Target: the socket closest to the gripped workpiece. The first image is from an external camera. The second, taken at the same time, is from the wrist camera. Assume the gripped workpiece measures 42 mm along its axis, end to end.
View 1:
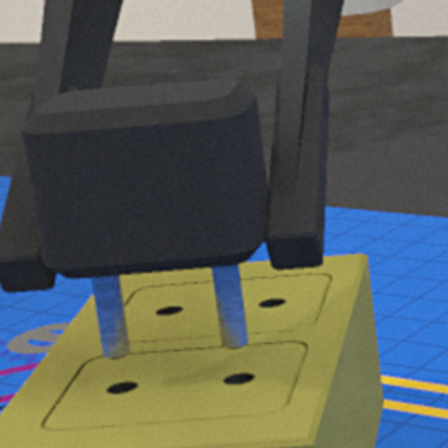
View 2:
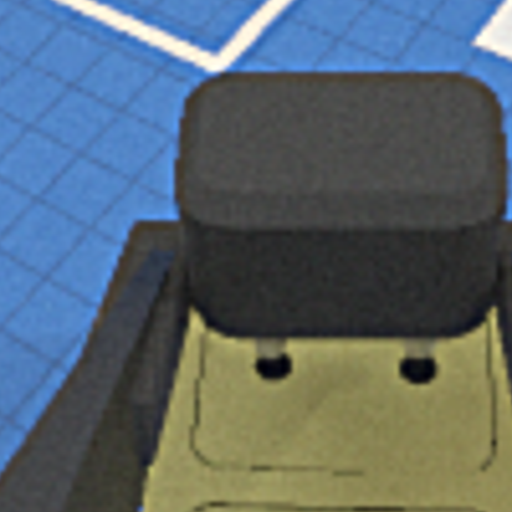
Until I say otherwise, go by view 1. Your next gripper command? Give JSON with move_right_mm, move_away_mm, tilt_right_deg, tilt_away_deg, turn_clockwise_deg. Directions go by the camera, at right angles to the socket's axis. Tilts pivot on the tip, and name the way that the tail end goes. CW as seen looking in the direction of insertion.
{"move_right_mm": -0.1, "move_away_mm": -0.2, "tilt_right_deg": 0, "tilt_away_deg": 0, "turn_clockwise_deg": 1}
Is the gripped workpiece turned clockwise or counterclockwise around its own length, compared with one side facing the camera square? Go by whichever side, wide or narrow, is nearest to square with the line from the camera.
Clockwise
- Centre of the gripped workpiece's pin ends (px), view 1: (176, 350)
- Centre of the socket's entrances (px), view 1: (180, 383)
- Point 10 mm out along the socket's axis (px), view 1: (172, 325)
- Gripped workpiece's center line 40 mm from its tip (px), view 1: (141, 108)
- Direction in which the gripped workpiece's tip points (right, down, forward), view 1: [0.08, 0.96, 0.26]
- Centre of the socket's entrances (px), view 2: (345, 367)
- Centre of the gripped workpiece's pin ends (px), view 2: (344, 346)
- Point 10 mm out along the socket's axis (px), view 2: (345, 326)
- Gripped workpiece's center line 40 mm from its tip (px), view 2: (341, 142)
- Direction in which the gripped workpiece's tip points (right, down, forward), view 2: [0.00, 0.67, 0.74]
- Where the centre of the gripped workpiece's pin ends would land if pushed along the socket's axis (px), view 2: (345, 368)
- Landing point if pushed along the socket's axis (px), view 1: (181, 382)
